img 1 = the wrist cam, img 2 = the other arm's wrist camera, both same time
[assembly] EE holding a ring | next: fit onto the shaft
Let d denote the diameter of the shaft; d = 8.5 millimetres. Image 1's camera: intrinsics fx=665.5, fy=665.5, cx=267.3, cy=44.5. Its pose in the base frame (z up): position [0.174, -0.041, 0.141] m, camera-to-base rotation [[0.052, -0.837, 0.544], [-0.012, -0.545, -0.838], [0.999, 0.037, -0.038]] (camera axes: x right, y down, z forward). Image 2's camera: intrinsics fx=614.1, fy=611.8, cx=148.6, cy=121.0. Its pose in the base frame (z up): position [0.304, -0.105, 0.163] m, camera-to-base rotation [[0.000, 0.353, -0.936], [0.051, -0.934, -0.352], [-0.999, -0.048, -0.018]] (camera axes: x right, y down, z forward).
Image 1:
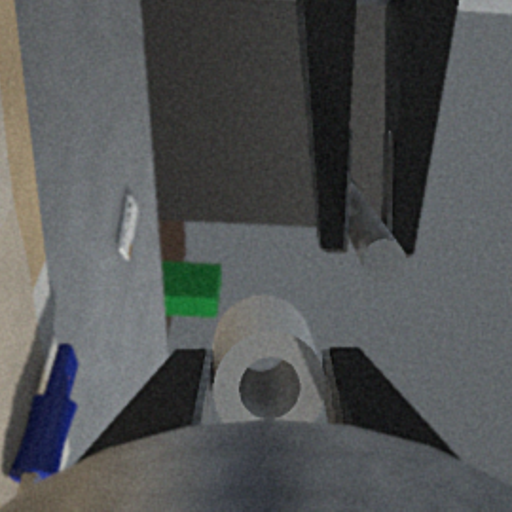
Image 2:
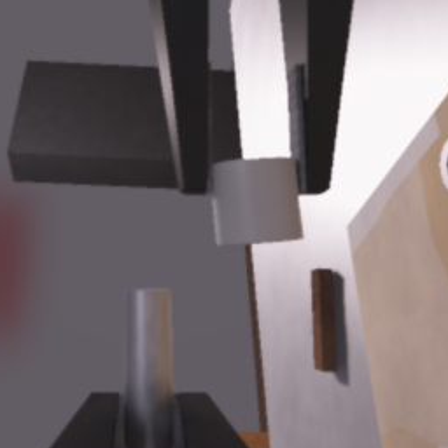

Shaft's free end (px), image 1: (384, 261)
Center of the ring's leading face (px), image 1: (261, 343)
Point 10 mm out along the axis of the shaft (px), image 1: (395, 278)
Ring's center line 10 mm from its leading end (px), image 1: (266, 368)
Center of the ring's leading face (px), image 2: (260, 242)
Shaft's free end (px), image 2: (147, 289)
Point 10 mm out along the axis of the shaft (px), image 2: (147, 233)
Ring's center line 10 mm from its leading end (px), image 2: (254, 193)
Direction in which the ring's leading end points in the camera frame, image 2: [0.08, 0.98, -0.18]
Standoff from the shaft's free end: 8.2 mm
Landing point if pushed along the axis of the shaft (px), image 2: (262, 283)
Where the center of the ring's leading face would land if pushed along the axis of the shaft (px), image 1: (261, 325)
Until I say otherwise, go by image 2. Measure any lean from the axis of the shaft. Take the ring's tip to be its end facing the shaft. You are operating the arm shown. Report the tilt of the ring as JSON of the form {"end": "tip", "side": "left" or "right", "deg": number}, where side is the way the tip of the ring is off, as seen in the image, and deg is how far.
{"end": "tip", "side": "right", "deg": 4}
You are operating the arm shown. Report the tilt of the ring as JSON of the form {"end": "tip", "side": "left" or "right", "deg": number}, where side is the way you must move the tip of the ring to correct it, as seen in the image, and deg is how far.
{"end": "tip", "side": "left", "deg": 4}
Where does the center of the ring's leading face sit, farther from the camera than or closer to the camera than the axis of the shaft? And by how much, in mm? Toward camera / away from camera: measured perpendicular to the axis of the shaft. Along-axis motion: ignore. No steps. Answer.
15.9 mm farther
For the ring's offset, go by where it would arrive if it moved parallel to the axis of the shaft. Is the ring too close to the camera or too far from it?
Too far
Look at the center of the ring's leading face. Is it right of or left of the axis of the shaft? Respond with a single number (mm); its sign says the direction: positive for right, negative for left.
21.7
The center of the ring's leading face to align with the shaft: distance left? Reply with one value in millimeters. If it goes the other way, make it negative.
21.7
